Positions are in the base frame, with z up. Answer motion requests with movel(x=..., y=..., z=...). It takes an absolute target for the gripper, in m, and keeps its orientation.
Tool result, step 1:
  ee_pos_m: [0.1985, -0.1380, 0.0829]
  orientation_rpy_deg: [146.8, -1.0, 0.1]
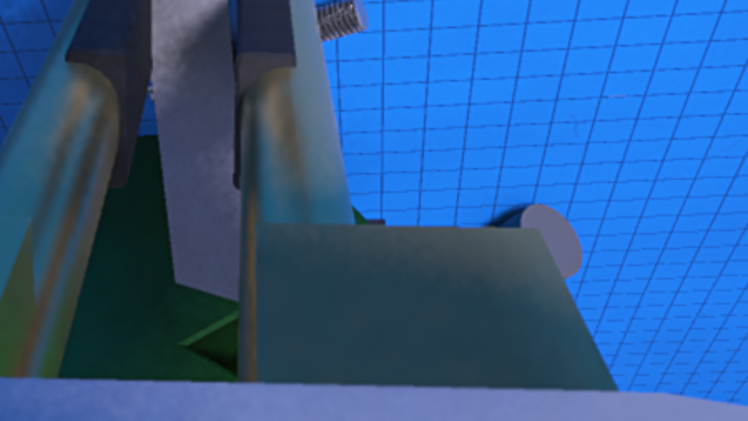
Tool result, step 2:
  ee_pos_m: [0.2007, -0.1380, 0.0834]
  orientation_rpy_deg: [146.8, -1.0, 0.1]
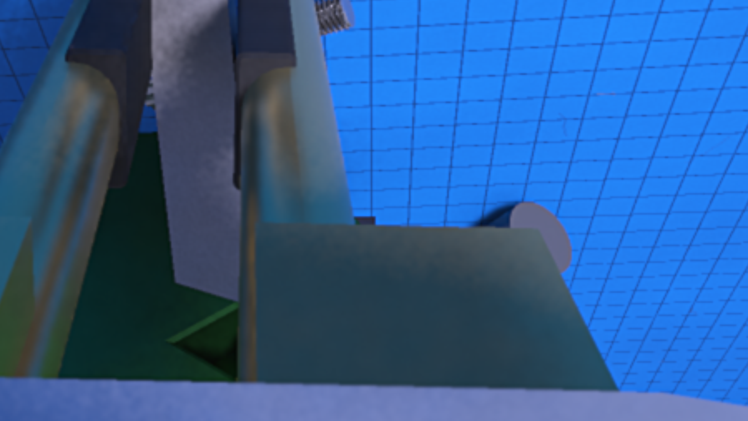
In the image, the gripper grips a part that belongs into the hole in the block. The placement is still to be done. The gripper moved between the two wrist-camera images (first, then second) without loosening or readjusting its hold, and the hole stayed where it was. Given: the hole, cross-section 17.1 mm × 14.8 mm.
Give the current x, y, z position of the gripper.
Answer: [0.2007, -0.1380, 0.0834]
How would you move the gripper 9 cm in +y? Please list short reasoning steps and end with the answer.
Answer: Now at [0.2007, -0.1380, 0.0834]
Move by [0.0000, 0.0900, 0.0000]
x: 0.2007 + 0.0000 = 0.2007
y: -0.1380 + 0.0900 = -0.0480
z: 0.0834 + 0.0000 = 0.0834
Final answer: movel(x=0.2007, y=-0.0480, z=0.0834)
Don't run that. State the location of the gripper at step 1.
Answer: [0.1985, -0.1380, 0.0829]
